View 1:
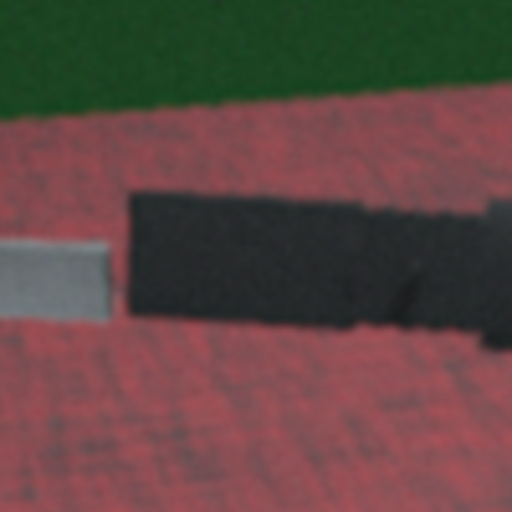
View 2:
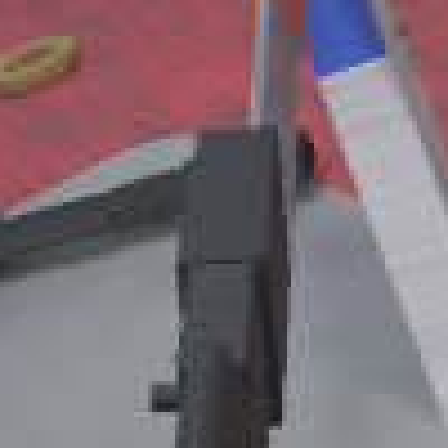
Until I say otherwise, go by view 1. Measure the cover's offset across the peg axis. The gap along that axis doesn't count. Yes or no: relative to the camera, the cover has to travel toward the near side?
No

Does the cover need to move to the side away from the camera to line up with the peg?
Yes

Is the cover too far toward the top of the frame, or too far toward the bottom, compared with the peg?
Too far toward the top

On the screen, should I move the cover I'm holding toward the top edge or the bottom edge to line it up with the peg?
bottom

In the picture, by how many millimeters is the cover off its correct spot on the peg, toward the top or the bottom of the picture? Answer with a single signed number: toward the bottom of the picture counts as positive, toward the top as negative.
-2.9 mm
